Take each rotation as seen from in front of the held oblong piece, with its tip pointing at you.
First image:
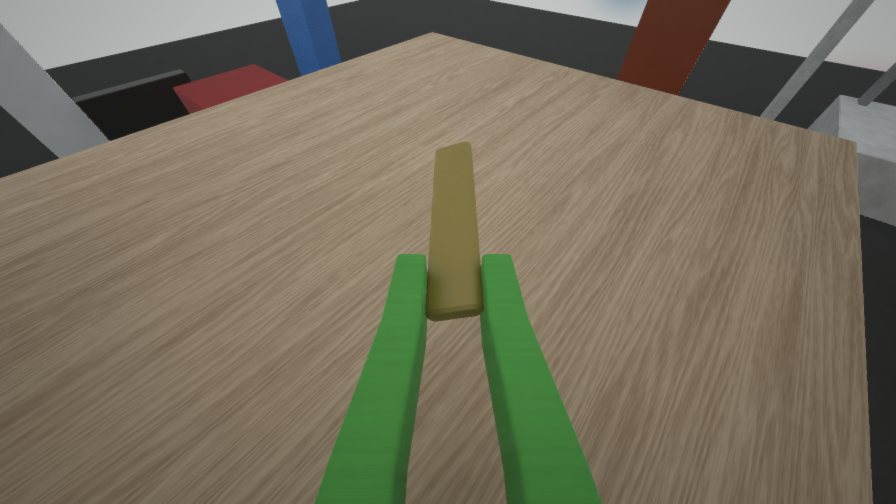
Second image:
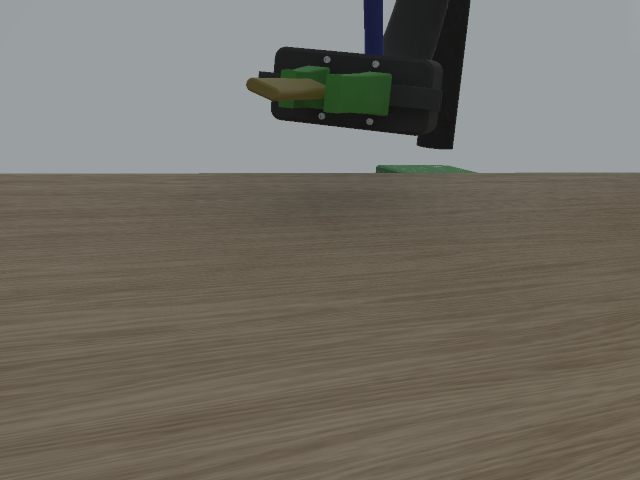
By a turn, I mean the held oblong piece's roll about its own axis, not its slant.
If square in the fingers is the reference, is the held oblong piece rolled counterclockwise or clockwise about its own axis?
Clockwise
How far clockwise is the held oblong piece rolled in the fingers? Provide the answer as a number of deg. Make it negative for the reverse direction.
17
